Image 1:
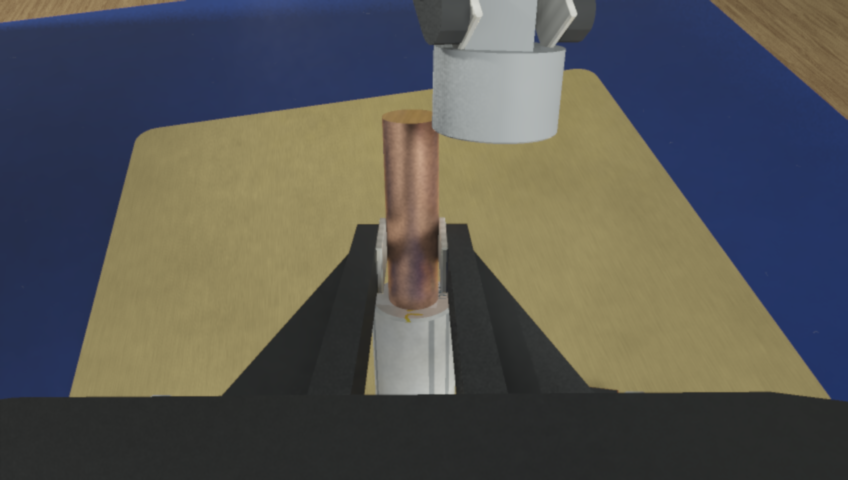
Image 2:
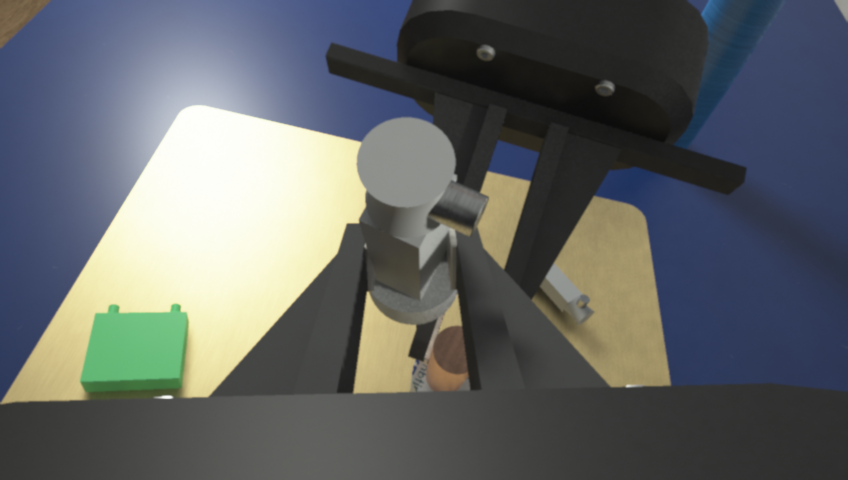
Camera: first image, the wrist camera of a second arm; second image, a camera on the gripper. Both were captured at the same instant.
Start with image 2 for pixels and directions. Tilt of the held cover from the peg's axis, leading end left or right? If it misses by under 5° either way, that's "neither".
neither

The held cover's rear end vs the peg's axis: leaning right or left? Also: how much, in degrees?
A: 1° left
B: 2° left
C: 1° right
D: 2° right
B

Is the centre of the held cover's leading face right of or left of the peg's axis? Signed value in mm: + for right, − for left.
-10.0

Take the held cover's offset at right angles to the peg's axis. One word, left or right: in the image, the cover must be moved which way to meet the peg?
right

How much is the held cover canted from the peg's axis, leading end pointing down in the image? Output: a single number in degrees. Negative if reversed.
-2

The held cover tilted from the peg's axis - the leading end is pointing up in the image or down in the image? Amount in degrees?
up, 2°

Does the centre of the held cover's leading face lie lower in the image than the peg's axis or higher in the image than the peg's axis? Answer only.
higher

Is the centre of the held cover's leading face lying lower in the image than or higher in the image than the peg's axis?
higher
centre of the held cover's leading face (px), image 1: (493, 129)
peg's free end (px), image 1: (410, 116)
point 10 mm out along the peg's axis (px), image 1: (409, 62)
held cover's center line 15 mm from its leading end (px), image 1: (499, 38)
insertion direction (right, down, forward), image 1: [0.01, 0.90, 0.43]
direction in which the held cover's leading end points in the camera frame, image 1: [-0.02, 0.92, 0.39]
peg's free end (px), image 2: (457, 349)
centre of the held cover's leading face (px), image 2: (413, 279)
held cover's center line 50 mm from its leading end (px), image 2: (408, 196)
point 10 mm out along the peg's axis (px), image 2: (461, 341)
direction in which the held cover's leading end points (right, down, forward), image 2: [0.00, 0.32, 0.95]
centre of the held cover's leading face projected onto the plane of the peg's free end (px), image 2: (413, 280)
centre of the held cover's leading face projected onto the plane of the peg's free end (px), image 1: (493, 132)

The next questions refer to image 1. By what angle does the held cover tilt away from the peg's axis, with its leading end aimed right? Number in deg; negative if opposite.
-1
